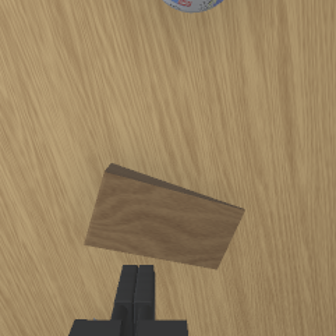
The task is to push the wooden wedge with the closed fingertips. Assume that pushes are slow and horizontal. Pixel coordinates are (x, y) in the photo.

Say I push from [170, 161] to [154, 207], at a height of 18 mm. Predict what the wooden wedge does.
It slides along with almost no turn.
